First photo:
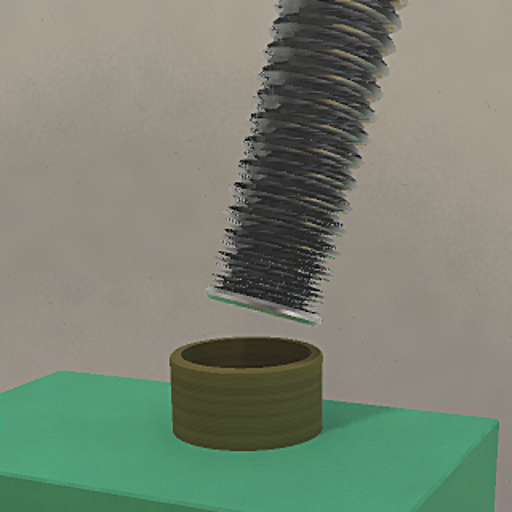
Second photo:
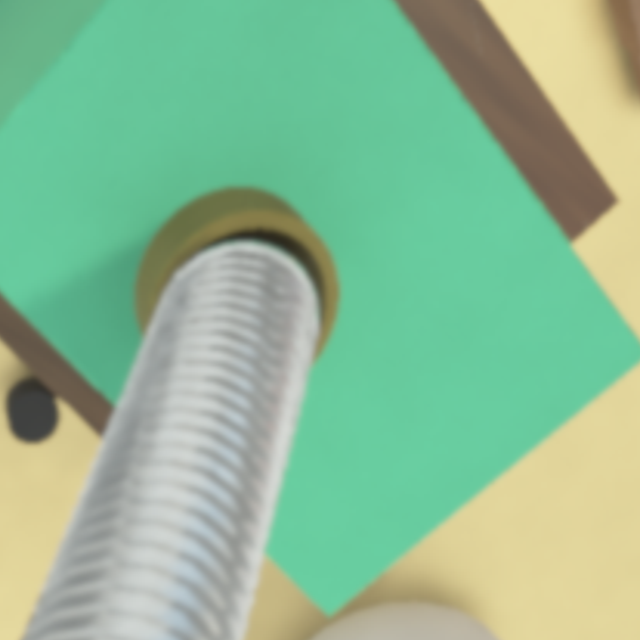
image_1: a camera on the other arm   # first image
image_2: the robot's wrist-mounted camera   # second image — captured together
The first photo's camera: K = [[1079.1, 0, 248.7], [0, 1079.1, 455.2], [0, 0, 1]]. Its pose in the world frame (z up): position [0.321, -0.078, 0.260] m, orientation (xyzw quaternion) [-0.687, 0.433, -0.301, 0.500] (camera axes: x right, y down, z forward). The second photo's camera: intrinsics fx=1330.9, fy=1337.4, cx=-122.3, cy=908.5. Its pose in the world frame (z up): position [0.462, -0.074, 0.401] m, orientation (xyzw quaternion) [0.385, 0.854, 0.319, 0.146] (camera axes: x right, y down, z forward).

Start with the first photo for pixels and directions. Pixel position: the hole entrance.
(246, 352)

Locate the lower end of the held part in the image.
(261, 312)

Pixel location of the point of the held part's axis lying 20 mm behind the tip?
(293, 187)

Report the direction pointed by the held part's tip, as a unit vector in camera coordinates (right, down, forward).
[-0.25, 0.96, 0.12]

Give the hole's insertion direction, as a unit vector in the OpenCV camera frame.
[0.02, 0.95, 0.32]

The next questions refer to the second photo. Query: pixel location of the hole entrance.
(243, 315)

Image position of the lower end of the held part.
(238, 320)

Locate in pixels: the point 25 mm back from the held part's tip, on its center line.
(207, 415)

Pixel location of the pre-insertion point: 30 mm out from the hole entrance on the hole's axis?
(297, 402)

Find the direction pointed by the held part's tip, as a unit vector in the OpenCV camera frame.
[0.31, -0.71, 0.63]

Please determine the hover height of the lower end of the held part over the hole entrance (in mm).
6.6

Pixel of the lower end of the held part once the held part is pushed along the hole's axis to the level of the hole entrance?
(228, 303)

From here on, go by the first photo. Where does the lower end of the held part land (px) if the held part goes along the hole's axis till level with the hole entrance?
(262, 353)

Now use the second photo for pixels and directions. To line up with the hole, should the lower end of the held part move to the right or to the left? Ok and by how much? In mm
2.2 mm right

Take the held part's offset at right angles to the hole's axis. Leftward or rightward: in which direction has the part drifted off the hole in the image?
Leftward

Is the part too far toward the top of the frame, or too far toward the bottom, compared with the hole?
Too far toward the top

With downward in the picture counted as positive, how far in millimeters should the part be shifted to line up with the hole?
+1.5 mm

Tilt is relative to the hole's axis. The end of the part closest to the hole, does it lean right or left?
It leans right.

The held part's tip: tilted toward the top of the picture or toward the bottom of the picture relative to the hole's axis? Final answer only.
Up

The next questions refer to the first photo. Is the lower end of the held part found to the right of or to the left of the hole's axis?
Right

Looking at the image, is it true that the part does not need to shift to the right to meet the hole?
Yes

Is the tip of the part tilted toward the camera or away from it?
toward
